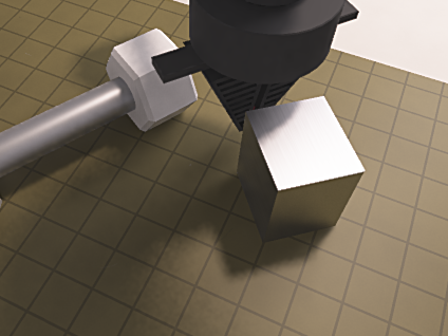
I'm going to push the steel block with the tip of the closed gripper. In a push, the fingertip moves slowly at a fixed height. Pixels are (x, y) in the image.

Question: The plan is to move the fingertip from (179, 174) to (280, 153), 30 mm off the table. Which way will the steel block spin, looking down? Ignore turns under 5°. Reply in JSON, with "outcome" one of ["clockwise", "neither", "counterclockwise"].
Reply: {"outcome": "clockwise"}

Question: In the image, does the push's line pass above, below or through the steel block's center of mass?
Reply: Above it

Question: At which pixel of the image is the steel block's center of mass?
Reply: (292, 171)
